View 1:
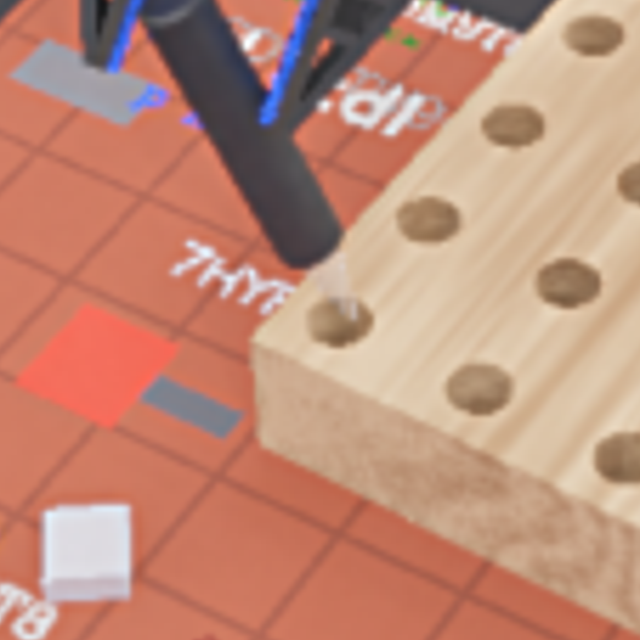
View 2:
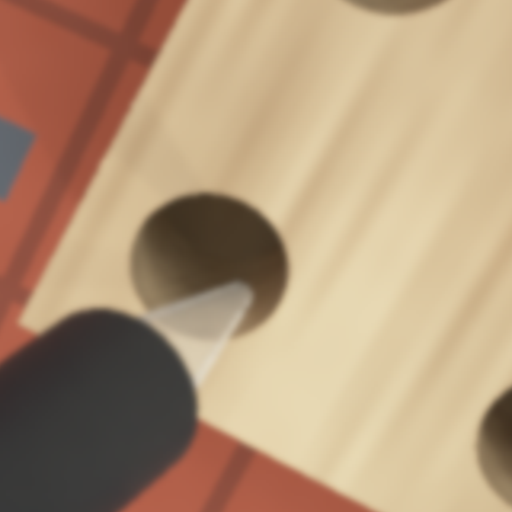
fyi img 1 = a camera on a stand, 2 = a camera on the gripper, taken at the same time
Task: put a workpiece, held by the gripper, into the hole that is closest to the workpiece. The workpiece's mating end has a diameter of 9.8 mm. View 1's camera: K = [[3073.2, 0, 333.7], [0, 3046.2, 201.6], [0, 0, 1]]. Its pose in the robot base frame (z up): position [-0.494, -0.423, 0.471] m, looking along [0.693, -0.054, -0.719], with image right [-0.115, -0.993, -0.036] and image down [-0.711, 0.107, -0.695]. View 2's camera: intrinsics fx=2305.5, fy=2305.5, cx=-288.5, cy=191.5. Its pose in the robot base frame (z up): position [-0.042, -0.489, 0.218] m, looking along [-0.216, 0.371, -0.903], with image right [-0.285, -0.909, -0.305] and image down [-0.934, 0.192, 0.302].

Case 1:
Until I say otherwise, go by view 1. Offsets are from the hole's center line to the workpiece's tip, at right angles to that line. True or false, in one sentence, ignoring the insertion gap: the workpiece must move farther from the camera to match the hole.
True, it must move farther from the camera.
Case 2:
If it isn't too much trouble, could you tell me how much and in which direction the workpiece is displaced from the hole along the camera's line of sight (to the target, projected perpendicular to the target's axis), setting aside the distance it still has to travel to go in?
1.6 mm toward the camera
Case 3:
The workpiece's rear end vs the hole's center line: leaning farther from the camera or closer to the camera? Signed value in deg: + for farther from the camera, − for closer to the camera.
1
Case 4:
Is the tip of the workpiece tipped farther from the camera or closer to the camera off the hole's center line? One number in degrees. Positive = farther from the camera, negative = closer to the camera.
-1
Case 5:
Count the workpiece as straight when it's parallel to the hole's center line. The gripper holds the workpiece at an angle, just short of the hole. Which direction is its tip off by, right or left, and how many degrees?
Right, 19 degrees
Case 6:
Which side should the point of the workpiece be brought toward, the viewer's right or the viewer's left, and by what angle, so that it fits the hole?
The viewer's left, 19°
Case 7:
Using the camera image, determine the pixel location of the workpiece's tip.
(353, 316)
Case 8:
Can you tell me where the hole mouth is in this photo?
(339, 321)
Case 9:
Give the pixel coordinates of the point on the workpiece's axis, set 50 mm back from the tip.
(254, 143)
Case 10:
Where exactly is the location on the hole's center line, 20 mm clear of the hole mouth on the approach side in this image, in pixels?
(335, 251)
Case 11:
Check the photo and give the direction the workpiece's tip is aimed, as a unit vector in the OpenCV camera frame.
[0.36, 0.66, 0.66]
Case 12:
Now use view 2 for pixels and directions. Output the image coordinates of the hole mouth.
(208, 267)
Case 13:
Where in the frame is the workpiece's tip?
(241, 293)
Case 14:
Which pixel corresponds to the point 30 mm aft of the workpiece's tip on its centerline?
(65, 432)
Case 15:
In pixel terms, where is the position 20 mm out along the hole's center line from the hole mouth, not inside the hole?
(179, 354)
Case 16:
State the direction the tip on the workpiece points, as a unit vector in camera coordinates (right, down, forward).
[0.60, -0.30, 0.74]
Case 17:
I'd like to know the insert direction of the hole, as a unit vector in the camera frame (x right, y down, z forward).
[0.31, -0.30, 0.90]
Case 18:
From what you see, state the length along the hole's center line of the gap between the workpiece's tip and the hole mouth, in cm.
0.30 cm
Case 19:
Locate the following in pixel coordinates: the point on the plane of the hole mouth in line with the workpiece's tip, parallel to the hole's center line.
(244, 281)
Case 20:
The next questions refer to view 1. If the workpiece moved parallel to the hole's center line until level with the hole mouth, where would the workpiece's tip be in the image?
(353, 326)
